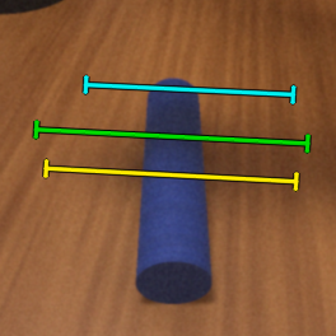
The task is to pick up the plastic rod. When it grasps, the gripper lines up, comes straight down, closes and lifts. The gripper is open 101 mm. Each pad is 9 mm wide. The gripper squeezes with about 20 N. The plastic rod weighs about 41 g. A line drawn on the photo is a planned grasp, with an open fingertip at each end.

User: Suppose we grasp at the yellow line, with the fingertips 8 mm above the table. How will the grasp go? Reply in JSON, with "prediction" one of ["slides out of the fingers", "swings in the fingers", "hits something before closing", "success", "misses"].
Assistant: {"prediction": "success"}
